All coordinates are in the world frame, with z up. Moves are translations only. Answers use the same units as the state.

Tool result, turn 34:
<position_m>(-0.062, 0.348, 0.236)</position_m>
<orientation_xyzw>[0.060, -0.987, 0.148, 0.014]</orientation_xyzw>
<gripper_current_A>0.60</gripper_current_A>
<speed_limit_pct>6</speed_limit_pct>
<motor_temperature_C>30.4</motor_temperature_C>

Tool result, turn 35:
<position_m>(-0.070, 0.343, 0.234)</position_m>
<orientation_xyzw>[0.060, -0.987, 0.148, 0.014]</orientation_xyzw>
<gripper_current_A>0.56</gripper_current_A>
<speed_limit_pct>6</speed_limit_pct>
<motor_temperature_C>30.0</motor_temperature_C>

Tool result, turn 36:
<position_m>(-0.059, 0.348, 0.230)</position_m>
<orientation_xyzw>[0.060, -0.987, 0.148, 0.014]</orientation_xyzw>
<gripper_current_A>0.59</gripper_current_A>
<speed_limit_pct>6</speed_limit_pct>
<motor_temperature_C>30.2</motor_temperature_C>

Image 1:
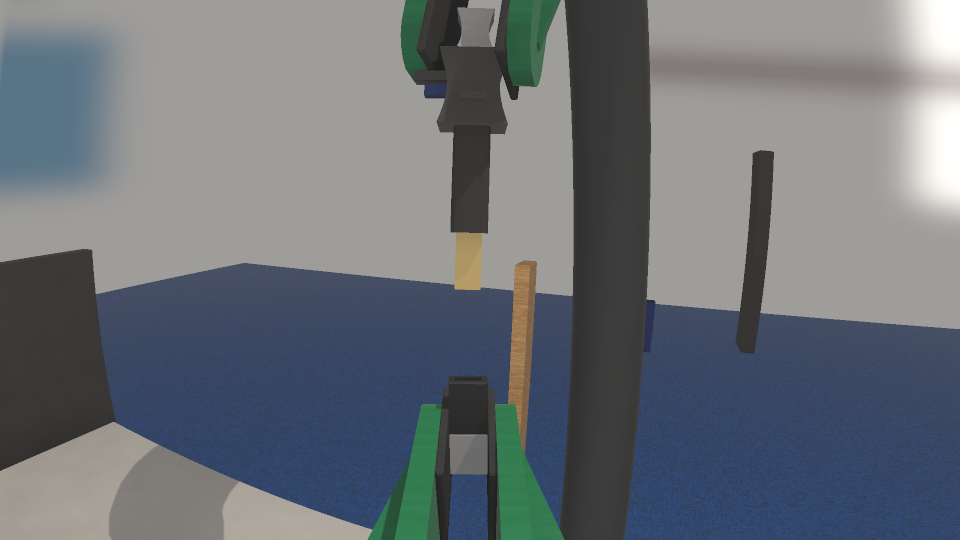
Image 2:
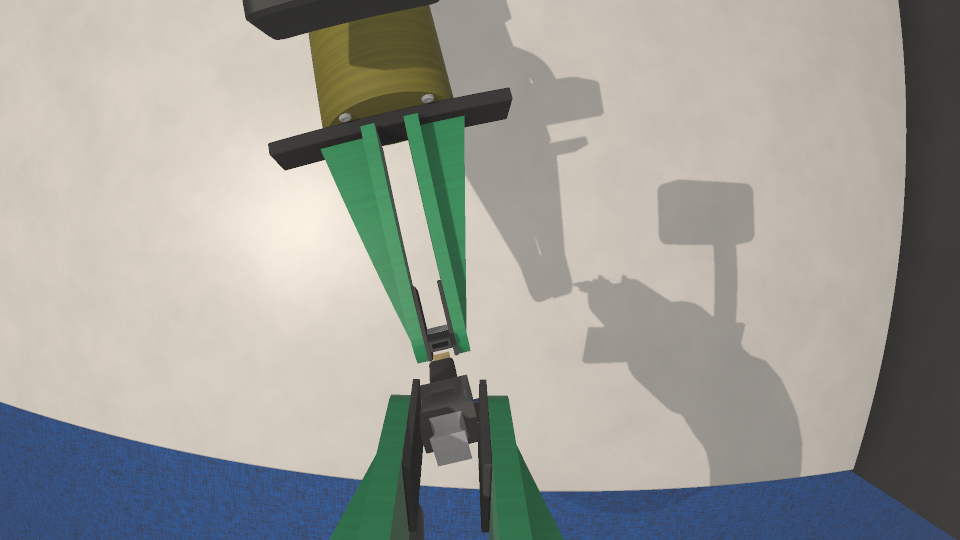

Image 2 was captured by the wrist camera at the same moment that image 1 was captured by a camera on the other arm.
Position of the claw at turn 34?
(-0.062, 0.348, 0.236)
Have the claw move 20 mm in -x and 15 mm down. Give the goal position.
(-0.079, 0.348, 0.215)
